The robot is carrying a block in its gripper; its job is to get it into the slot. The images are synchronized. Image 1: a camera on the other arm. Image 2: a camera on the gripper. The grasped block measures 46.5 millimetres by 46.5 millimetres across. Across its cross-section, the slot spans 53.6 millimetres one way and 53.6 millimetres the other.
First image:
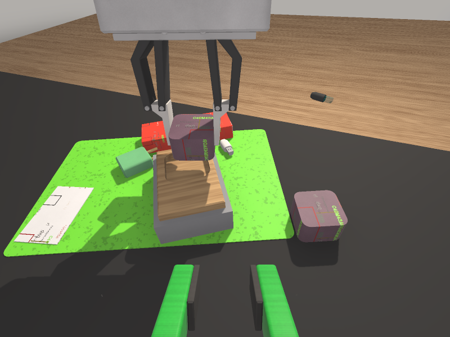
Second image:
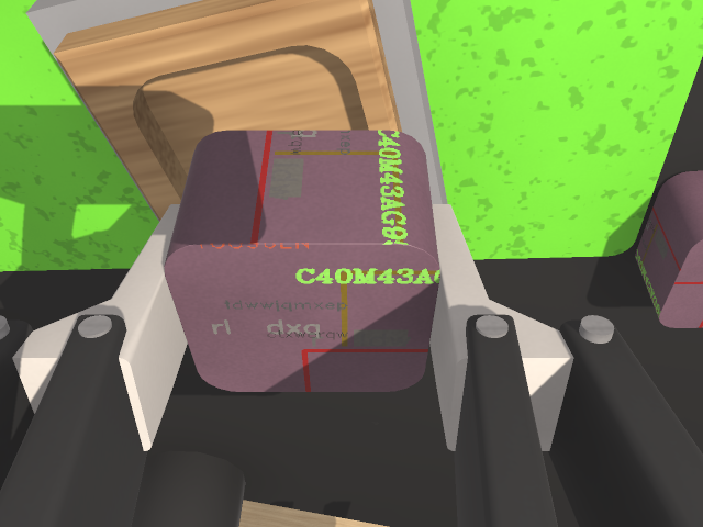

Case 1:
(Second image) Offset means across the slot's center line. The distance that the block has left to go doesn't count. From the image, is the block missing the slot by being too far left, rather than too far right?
No
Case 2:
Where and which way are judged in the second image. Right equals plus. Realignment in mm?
-13 mm
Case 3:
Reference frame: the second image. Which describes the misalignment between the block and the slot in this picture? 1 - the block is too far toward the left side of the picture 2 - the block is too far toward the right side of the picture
2
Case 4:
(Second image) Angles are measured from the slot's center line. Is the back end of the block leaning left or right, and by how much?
Right, 2°
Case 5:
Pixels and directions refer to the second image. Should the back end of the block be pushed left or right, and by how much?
Left, 2°
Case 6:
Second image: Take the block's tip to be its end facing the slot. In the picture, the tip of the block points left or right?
left
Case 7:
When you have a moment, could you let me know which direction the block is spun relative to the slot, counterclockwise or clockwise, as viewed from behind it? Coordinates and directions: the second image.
Clockwise
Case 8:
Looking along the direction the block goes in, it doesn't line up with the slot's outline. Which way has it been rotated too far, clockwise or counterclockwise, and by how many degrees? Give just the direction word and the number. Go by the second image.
clockwise 14
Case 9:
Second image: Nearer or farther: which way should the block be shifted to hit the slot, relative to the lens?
Farther
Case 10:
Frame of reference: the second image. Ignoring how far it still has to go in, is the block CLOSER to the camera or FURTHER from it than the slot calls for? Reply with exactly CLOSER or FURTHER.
CLOSER
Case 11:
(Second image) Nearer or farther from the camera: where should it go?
farther
